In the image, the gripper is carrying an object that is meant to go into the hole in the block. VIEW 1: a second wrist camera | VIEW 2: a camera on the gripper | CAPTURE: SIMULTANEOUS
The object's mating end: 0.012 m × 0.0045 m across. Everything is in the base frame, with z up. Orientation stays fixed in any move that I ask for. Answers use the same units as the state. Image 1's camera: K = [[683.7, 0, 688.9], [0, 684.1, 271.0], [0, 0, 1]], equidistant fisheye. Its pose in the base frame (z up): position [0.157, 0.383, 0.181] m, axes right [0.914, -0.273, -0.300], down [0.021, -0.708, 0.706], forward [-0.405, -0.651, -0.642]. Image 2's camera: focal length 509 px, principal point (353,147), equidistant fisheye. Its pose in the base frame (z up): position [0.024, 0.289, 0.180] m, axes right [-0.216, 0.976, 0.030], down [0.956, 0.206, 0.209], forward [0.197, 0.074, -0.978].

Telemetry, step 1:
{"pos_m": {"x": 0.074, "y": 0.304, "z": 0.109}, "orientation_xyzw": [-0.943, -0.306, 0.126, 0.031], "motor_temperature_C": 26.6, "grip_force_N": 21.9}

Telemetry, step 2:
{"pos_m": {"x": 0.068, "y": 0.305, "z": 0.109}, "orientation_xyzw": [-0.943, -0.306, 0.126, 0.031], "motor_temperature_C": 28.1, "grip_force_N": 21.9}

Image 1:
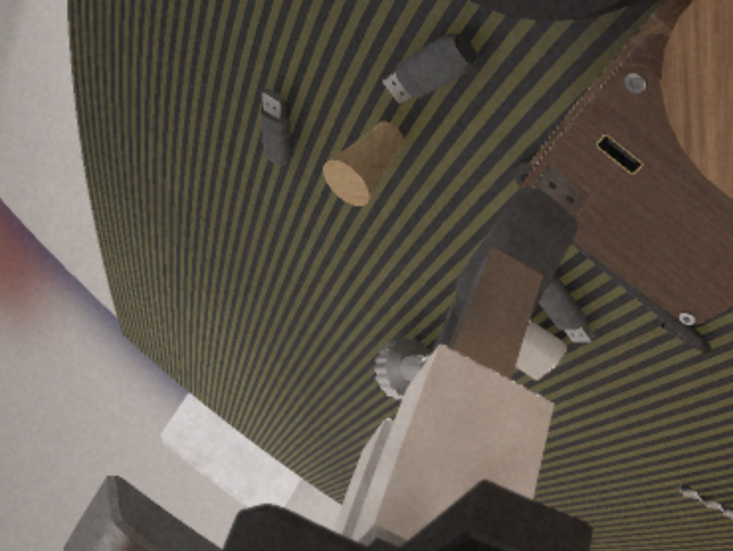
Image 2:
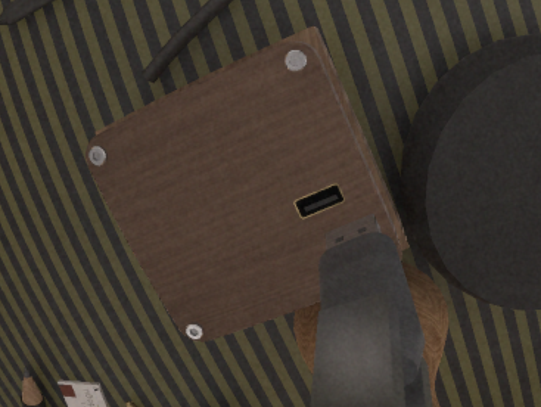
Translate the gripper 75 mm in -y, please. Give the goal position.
{"x": 0.068, "y": 0.230, "z": 0.109}
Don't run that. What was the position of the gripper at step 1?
{"x": 0.074, "y": 0.304, "z": 0.109}
